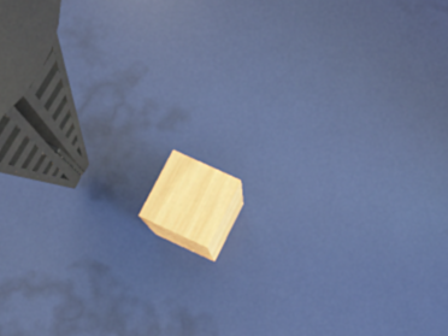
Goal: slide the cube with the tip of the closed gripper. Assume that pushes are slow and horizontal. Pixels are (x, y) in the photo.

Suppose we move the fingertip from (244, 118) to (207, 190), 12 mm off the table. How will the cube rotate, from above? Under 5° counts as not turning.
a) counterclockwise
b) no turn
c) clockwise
b
